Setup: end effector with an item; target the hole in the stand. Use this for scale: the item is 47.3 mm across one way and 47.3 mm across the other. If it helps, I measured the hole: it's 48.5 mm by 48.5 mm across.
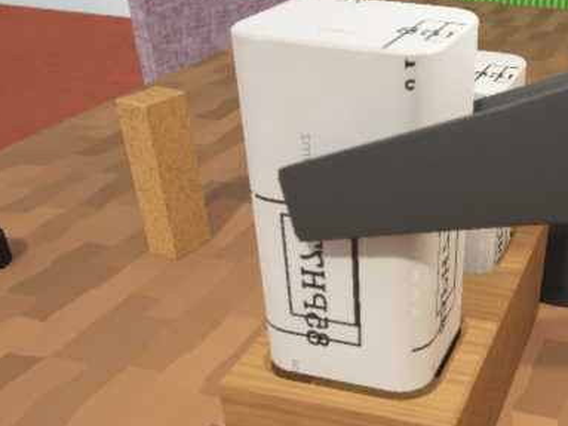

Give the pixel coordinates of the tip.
(369, 339)

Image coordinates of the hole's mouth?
(369, 340)

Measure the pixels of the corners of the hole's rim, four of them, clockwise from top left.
(324, 290), (468, 314), (424, 401), (257, 369)

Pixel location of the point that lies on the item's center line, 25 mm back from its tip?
(367, 261)

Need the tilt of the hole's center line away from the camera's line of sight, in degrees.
58

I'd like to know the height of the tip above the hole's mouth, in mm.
0.4

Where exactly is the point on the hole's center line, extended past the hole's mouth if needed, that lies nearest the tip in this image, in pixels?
(369, 339)

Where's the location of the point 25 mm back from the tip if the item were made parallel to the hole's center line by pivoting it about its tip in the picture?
(366, 261)

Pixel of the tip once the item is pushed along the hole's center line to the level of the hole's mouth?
(369, 340)

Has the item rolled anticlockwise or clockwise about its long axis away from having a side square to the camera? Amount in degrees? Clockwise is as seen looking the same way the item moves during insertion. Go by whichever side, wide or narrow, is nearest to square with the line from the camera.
21° clockwise
